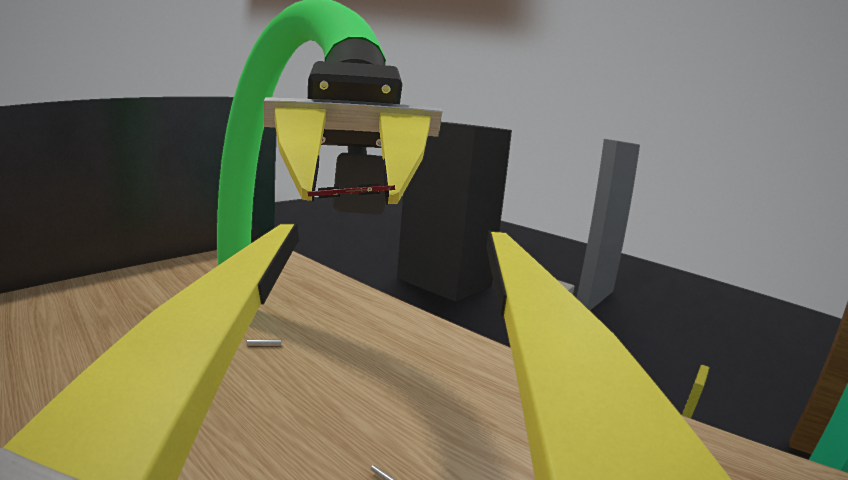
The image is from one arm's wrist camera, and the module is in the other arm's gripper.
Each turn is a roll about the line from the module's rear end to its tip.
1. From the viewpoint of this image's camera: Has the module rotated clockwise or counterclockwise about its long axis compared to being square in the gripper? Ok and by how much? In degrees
Counterclockwise, 7°

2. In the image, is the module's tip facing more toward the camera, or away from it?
Toward
